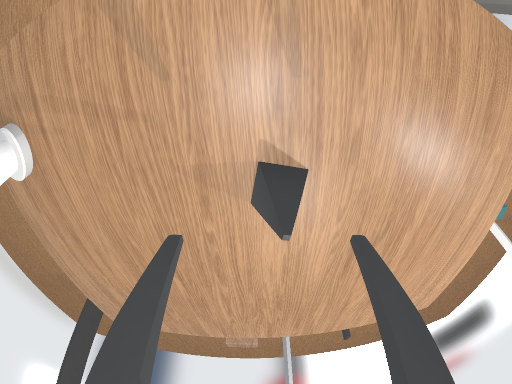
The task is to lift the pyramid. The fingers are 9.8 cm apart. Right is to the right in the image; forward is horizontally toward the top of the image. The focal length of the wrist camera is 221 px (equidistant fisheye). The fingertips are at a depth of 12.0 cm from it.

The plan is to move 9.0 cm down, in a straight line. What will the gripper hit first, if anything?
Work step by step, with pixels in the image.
Path of the gripper's tip: (269, 240) to (263, 164)
Height above the table: 10.9 cm to 1.9 cm
Nothing is in the way.
Answer: Nothing

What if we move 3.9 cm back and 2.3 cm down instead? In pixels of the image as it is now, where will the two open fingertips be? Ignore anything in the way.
(200, 251) and (328, 251)

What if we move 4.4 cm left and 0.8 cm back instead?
(124, 242) and (277, 250)

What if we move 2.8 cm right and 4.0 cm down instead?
(235, 196) and (366, 197)

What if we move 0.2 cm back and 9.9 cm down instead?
(211, 162) and (314, 163)
